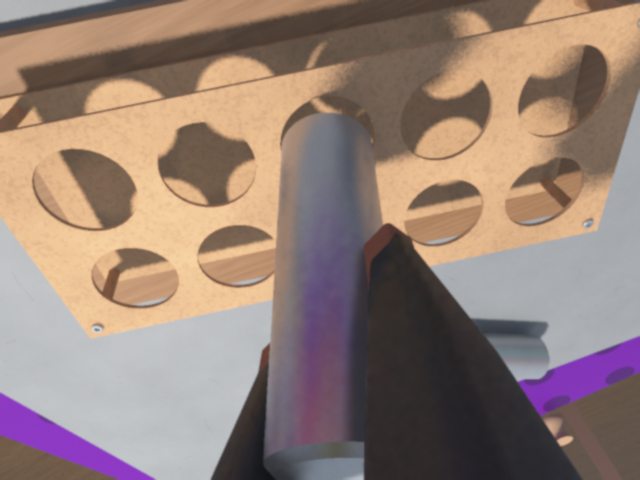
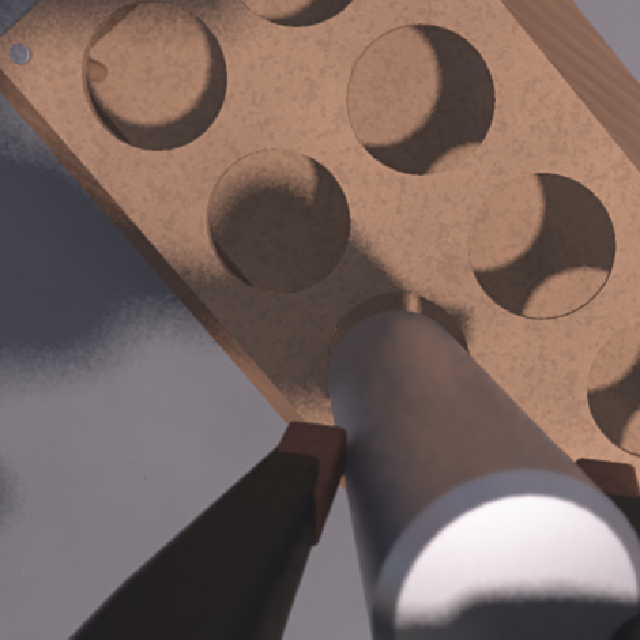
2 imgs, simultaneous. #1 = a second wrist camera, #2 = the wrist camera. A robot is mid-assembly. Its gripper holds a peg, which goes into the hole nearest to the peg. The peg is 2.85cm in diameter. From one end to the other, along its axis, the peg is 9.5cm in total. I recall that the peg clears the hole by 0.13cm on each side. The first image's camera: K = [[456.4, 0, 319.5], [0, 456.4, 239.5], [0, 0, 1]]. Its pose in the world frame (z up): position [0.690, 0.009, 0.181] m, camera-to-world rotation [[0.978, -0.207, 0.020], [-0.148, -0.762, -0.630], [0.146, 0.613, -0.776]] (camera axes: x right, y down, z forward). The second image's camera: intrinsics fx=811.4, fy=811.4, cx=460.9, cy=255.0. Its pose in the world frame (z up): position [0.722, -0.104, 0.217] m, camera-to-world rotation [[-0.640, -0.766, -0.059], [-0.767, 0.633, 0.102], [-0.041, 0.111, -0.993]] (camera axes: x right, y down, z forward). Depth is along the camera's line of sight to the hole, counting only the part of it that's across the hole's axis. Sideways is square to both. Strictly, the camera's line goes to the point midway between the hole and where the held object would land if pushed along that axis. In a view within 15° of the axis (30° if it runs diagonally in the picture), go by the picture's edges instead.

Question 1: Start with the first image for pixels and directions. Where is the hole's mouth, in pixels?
[327, 142]
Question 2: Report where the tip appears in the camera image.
[326, 146]
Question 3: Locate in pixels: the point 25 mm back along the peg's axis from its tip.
[328, 203]
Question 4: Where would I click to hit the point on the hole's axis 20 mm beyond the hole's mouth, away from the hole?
[338, 173]
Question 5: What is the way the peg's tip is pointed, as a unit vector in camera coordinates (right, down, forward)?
[-0.02, -0.77, 0.64]
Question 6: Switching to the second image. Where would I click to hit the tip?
[395, 375]
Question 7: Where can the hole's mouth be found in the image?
[398, 363]
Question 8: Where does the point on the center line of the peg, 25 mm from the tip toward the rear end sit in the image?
[413, 409]
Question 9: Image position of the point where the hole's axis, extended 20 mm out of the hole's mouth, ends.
[386, 389]
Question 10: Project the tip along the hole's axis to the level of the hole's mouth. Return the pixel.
[398, 369]
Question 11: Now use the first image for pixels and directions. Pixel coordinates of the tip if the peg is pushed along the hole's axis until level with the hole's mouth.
[324, 140]
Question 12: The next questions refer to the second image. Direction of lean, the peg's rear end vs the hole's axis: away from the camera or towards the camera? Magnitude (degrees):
6 deg towards
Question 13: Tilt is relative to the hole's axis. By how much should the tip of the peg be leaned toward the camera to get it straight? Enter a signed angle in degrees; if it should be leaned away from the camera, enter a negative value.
6°
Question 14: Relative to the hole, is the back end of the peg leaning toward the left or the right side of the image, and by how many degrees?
Toward the right side, 13 degrees
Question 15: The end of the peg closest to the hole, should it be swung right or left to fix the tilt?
It should be swung right.
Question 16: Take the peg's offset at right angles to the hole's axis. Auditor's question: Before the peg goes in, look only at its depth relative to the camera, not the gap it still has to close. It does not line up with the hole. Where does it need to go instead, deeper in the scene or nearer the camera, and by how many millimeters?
Nearer the camera, 1.3 mm
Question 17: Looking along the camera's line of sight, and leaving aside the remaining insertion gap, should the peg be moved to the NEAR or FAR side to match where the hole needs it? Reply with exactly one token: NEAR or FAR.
NEAR
